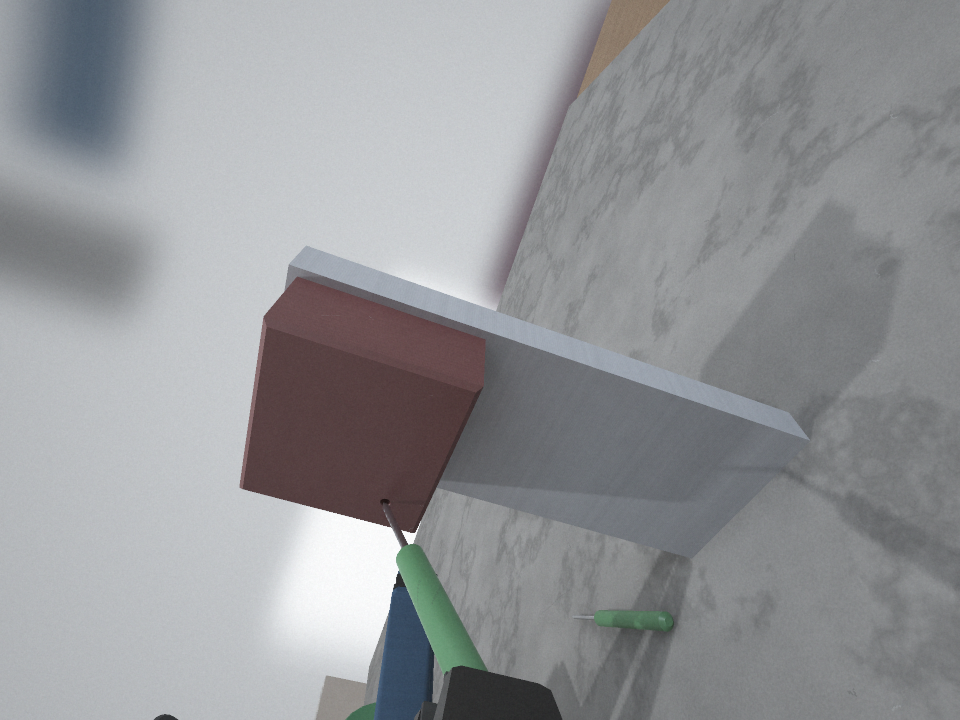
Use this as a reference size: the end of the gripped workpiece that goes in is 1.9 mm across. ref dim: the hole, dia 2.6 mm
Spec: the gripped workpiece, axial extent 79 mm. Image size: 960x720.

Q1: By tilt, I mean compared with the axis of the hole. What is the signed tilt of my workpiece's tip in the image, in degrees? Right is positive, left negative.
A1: -18°

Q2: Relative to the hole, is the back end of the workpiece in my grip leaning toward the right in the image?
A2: Yes

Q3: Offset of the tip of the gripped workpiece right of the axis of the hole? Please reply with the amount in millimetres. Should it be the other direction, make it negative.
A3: -0.4

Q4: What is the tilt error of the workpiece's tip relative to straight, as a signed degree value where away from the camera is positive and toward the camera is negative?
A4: +28°
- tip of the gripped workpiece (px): (383, 502)
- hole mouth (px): (385, 502)

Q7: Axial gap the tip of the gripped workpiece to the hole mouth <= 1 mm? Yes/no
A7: yes
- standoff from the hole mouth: 0.2 mm
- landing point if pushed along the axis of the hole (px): (383, 501)
